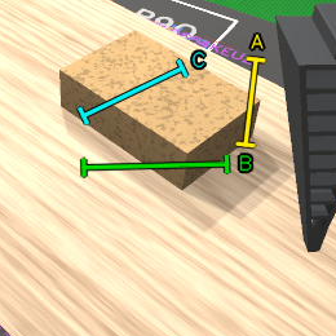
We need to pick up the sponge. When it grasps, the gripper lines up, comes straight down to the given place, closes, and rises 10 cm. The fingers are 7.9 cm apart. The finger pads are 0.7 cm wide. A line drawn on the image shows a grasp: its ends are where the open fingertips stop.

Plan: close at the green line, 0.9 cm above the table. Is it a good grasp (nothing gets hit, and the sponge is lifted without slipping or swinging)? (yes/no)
no
